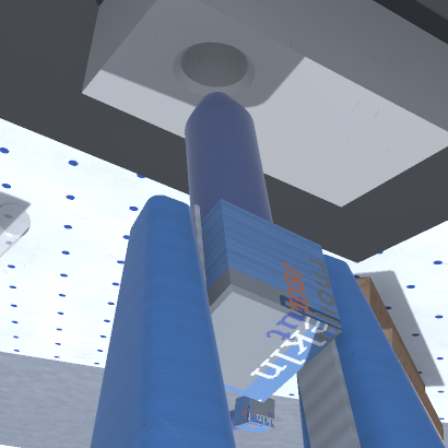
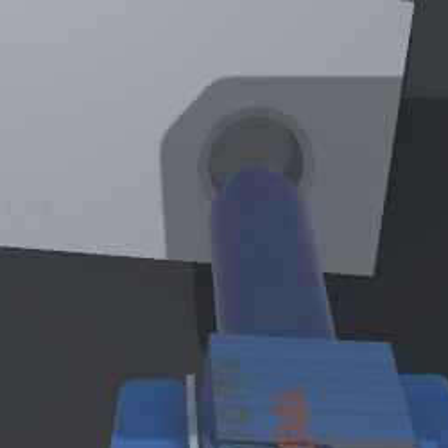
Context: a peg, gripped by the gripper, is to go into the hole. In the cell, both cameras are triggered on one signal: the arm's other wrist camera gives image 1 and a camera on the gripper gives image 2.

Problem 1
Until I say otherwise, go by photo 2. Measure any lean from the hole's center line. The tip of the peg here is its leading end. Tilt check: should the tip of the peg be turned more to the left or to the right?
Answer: right

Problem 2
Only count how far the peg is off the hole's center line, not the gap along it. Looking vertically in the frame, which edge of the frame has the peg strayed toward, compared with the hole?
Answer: The bottom edge

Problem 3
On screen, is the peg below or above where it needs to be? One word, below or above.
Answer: below

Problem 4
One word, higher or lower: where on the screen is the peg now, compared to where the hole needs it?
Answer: lower

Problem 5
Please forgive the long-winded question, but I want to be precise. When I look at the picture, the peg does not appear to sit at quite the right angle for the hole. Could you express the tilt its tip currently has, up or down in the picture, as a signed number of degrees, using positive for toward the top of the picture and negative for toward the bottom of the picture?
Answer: +22°

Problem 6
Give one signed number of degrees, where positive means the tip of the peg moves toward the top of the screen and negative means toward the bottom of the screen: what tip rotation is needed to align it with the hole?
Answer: -22

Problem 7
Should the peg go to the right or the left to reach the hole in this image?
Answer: The right
